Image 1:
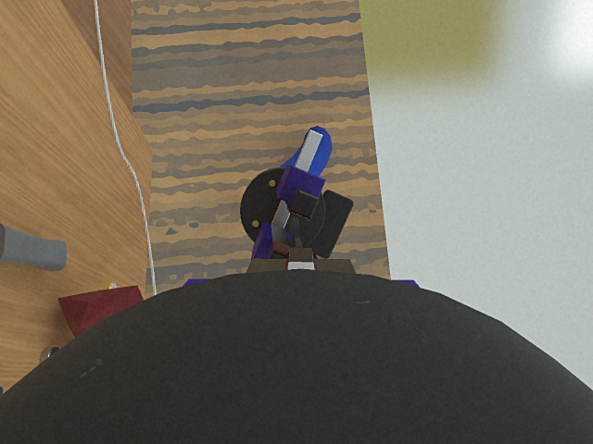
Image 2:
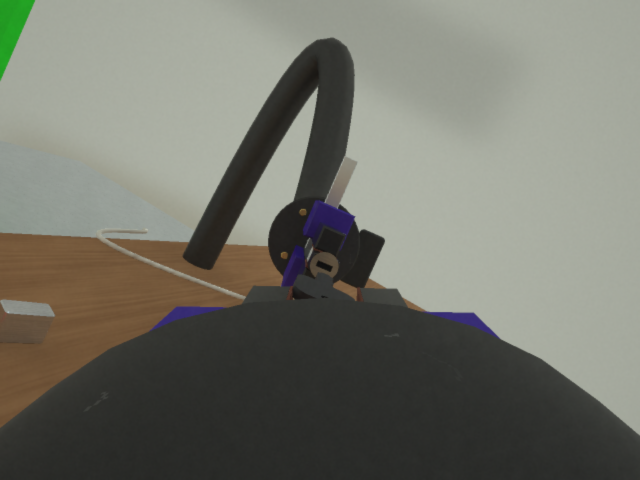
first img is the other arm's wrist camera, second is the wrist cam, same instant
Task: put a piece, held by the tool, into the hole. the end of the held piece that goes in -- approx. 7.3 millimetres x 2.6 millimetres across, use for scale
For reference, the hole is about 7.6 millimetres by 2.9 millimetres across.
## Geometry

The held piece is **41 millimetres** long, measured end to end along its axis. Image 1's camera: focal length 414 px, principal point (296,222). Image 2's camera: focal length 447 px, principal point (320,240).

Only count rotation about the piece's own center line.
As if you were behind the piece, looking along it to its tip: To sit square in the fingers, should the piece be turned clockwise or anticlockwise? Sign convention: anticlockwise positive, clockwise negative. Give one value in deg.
23
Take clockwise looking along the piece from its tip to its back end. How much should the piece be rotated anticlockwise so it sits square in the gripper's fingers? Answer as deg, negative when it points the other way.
-23
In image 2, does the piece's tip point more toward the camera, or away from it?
away
